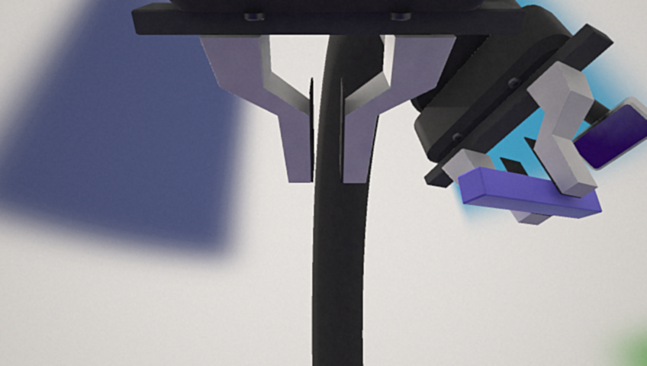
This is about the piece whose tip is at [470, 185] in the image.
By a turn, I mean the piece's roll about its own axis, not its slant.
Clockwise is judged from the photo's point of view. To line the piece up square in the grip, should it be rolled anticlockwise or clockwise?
anticlockwise
